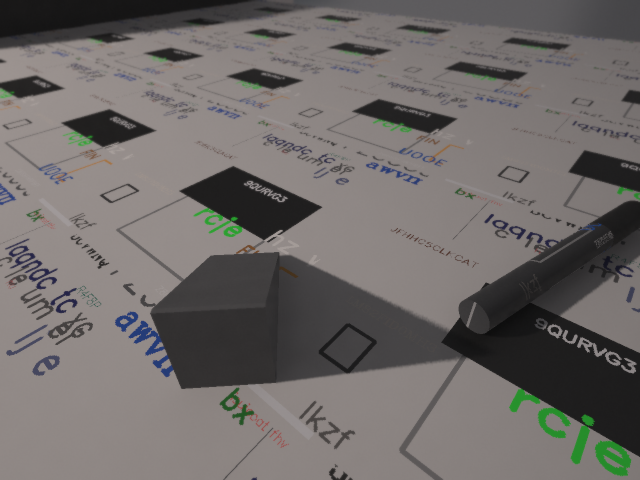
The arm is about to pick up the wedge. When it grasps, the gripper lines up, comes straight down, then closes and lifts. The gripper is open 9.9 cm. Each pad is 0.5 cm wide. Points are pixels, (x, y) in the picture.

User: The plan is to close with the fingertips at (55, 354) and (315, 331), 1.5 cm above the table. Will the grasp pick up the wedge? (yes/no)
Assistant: yes
